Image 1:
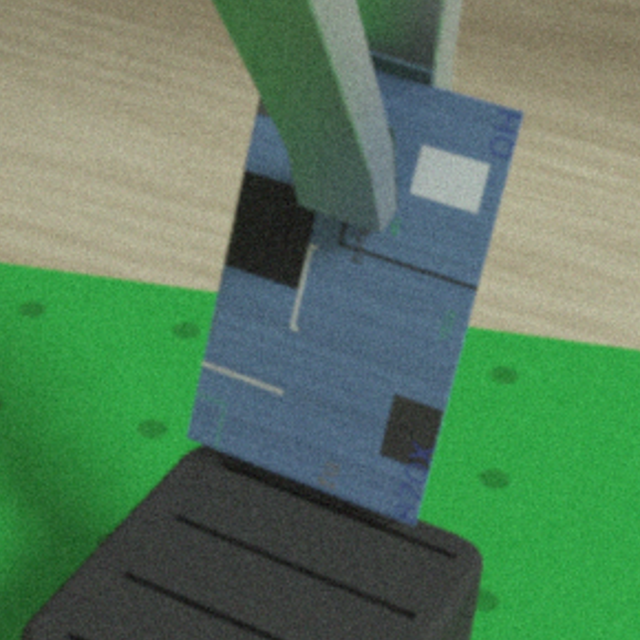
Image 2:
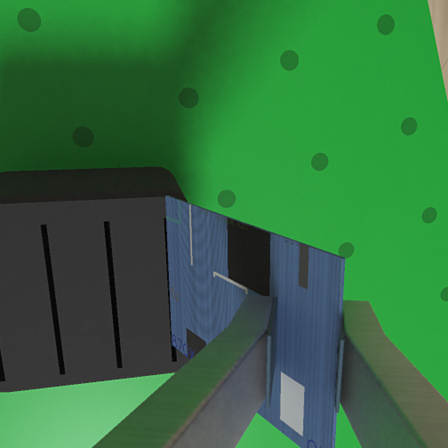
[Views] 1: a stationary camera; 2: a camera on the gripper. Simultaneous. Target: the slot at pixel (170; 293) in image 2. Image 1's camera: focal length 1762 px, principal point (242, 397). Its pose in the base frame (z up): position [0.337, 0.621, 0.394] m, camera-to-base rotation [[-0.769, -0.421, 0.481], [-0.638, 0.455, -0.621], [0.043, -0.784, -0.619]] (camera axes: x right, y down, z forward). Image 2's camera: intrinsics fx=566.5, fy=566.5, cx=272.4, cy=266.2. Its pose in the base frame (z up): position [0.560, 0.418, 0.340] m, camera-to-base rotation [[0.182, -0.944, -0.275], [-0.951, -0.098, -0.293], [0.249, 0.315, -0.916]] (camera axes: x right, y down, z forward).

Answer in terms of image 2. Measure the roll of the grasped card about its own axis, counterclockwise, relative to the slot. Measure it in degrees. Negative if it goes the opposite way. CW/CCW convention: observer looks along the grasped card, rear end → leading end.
-1

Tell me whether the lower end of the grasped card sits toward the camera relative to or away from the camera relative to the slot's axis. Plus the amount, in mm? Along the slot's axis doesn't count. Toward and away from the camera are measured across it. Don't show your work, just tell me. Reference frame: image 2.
toward, 8.8 mm

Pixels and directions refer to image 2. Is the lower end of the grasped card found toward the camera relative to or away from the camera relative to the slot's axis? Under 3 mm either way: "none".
toward
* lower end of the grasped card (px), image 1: (297, 480)
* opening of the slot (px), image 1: (334, 509)
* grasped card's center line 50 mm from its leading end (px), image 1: (352, 252)
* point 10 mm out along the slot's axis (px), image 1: (338, 472)
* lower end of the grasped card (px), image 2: (169, 273)
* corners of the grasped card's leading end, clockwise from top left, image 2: (165, 199), (167, 199), (173, 340), (171, 341)
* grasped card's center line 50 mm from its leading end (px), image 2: (250, 320)
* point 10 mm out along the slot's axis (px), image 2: (173, 303)
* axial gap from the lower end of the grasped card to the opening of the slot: 3.8 mm
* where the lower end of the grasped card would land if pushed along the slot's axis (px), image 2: (168, 269)
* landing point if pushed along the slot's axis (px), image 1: (296, 494)
